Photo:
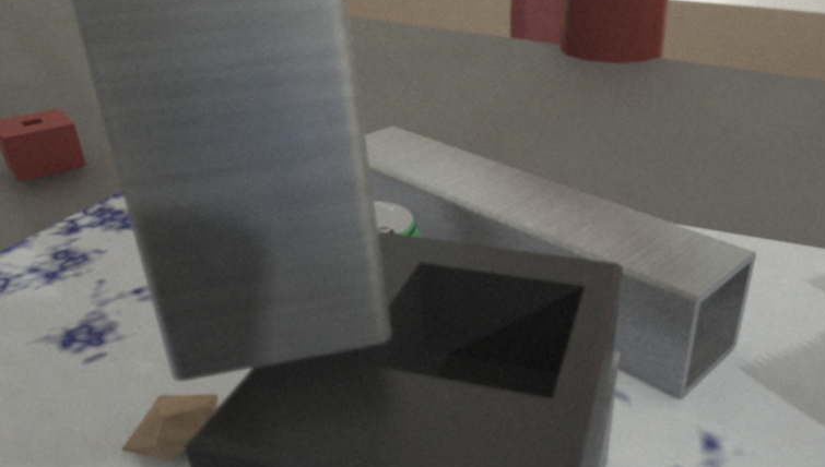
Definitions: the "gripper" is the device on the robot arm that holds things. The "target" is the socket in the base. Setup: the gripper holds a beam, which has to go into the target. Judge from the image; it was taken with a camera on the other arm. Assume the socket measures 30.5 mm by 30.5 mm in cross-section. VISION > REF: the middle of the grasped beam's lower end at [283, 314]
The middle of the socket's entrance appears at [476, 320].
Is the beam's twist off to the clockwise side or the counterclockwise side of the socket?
counterclockwise
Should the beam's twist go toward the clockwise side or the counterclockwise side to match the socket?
clockwise
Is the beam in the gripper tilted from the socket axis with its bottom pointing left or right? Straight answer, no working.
Right
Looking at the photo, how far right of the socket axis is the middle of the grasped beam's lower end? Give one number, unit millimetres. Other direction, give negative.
-30.2
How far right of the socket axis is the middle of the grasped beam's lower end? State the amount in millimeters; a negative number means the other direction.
-30.2
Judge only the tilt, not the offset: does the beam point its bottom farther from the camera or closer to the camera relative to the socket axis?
Closer
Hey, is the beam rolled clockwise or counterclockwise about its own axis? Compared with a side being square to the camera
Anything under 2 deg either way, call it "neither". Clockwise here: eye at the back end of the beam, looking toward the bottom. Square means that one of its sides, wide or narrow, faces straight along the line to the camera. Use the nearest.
Clockwise
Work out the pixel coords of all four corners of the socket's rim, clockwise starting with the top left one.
[419, 262], [585, 285], [552, 399], [350, 361]
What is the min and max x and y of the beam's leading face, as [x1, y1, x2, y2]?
[170, 263, 393, 383]
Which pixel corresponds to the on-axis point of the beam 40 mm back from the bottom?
[231, 49]
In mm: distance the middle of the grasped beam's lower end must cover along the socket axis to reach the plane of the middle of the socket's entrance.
3.8 mm
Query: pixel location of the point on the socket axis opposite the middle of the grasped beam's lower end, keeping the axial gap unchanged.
[476, 301]
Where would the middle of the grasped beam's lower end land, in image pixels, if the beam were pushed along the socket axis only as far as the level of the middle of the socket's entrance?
[286, 334]
